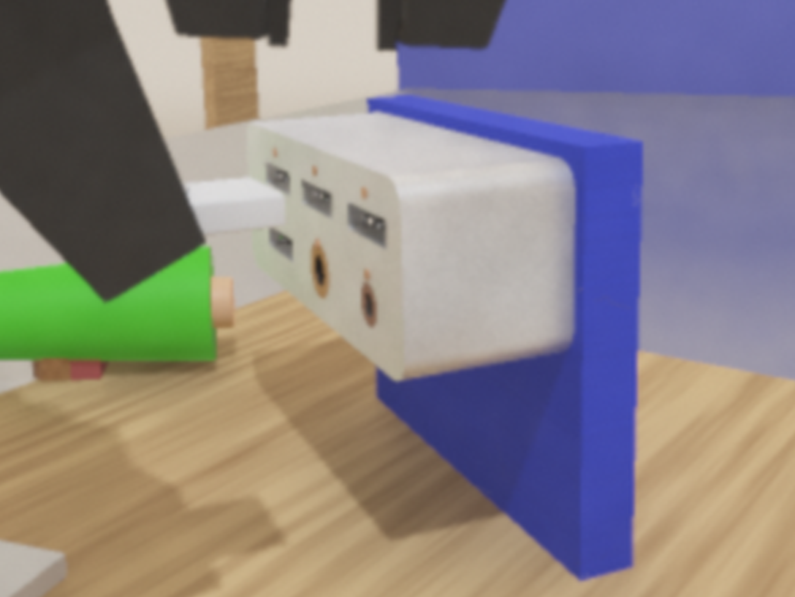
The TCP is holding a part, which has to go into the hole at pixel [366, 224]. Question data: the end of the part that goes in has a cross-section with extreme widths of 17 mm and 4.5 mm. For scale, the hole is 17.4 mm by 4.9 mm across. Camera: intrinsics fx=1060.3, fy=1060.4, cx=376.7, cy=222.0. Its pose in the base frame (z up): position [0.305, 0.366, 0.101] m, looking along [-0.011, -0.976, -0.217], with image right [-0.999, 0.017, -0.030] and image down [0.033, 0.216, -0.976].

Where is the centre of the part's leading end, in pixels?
x=268, y=200
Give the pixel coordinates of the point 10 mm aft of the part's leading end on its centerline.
x=199, y=207
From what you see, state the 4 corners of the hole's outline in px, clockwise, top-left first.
x=347, y=200, x=386, y=219, x=387, y=250, x=348, y=228
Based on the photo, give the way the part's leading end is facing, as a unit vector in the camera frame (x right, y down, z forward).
[0.93, -0.11, 0.36]
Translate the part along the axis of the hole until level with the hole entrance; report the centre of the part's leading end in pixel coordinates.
x=398, y=186
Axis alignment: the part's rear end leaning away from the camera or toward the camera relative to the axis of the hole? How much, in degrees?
0°
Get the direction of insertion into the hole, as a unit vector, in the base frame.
[-0.93, -0.36, 0.00]
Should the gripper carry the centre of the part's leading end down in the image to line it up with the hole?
Yes
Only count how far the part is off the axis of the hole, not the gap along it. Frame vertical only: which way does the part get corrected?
Toward the bottom
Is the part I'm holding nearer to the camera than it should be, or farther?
It's nearer than it should be.
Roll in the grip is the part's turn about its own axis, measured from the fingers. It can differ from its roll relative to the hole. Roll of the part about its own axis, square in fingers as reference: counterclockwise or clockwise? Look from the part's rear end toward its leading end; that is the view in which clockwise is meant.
Counterclockwise
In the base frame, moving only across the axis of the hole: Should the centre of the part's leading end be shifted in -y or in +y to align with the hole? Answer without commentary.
-y
